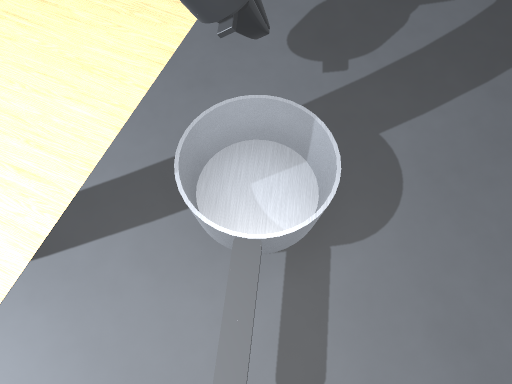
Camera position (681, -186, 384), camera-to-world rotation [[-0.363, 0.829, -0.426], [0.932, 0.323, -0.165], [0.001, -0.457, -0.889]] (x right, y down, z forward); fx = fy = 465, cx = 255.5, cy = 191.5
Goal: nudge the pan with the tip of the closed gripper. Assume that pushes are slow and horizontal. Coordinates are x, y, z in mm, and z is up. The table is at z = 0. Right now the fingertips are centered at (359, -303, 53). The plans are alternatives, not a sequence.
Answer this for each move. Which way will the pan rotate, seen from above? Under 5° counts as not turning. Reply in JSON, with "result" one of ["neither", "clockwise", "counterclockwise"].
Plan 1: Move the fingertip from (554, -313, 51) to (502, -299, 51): {"result": "clockwise"}
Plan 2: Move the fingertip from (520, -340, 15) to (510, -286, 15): {"result": "neither"}
